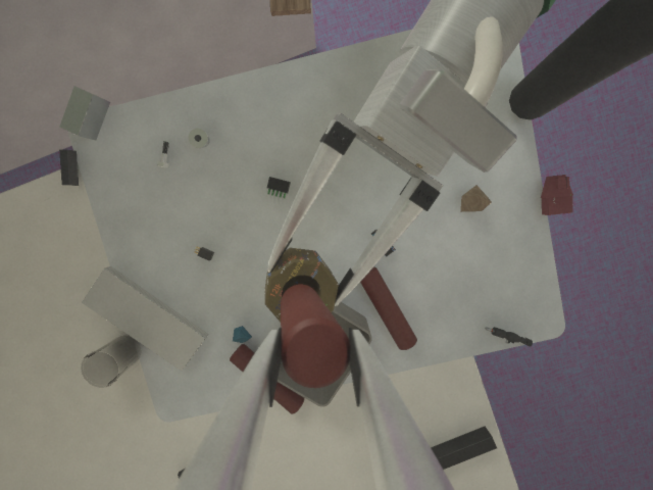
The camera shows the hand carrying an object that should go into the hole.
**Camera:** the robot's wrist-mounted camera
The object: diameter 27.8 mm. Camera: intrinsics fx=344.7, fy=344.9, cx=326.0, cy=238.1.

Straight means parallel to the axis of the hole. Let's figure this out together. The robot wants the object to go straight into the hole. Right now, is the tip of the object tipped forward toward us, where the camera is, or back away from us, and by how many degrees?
Back away from us, 14 degrees.

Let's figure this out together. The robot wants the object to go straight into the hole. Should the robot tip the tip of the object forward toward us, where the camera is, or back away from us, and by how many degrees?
Forward toward us, 14 degrees.

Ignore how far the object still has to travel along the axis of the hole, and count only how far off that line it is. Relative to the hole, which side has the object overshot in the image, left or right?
Left

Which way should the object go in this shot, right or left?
It should go right.
